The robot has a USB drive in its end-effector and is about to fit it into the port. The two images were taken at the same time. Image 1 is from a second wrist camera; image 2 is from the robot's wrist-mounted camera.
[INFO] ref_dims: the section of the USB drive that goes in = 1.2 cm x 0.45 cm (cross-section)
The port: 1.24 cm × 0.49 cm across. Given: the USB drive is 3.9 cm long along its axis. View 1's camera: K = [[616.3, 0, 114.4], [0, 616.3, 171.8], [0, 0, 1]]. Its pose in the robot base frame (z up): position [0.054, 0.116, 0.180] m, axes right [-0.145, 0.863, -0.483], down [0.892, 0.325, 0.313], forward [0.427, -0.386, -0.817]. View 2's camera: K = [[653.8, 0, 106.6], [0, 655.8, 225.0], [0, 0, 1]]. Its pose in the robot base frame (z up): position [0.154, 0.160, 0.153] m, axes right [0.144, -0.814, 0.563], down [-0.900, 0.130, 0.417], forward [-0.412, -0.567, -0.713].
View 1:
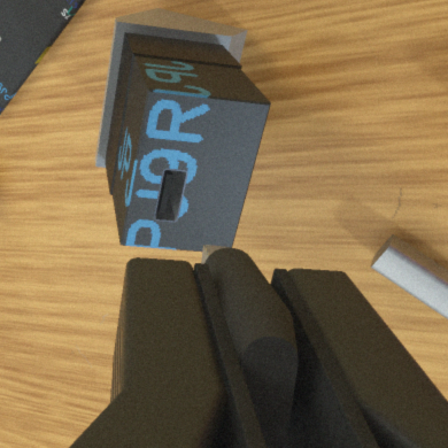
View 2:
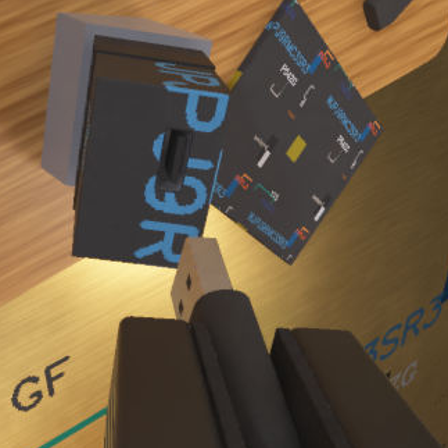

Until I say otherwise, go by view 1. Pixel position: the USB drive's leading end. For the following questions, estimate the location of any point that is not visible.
(212, 280)
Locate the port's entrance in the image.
(170, 195)
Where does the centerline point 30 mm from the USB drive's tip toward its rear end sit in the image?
(247, 360)
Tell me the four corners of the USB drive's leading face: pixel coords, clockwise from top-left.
(203, 243), (230, 246), (221, 316), (194, 313)
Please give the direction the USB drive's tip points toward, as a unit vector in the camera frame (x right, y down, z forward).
[0.02, -0.14, 0.99]
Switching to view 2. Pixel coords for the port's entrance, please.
(173, 161)
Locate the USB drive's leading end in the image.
(192, 265)
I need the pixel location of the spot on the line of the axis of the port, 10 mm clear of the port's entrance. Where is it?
(179, 179)
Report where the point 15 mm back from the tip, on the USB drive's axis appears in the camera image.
(215, 349)
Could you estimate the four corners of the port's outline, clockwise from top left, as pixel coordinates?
(167, 128), (192, 132), (179, 192), (155, 188)
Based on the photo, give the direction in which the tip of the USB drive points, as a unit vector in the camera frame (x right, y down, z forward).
[-0.11, -0.68, 0.73]
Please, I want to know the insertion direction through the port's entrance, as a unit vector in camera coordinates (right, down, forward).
[-0.02, -0.42, 0.91]
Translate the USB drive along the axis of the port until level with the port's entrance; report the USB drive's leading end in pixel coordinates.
(167, 178)
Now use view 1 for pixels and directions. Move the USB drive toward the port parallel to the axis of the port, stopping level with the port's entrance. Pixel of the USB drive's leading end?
(175, 181)
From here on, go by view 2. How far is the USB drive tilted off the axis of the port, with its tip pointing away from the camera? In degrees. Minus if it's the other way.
-19.1
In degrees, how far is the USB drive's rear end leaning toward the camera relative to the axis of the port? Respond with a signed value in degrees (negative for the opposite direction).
-19.1
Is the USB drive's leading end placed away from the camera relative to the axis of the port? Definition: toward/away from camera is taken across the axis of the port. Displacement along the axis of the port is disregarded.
yes
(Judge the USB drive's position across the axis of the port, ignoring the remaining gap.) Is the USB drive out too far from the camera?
Yes
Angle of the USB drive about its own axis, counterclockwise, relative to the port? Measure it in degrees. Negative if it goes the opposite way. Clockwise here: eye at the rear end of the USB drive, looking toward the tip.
+2.0
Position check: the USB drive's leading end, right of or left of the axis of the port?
left
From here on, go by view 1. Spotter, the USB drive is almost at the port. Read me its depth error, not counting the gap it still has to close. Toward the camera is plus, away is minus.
+3 mm
